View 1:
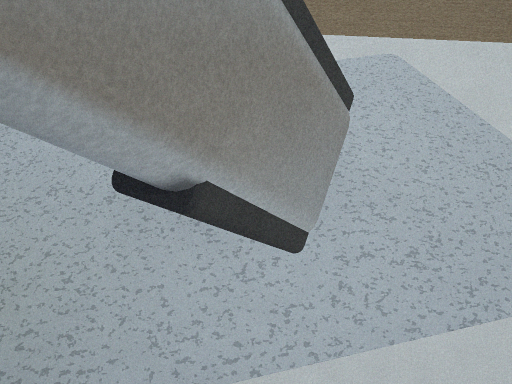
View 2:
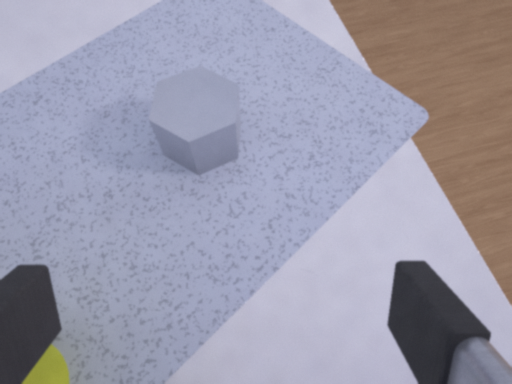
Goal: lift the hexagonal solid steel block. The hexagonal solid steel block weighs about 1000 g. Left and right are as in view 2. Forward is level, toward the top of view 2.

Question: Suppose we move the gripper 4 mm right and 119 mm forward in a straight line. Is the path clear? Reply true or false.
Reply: true
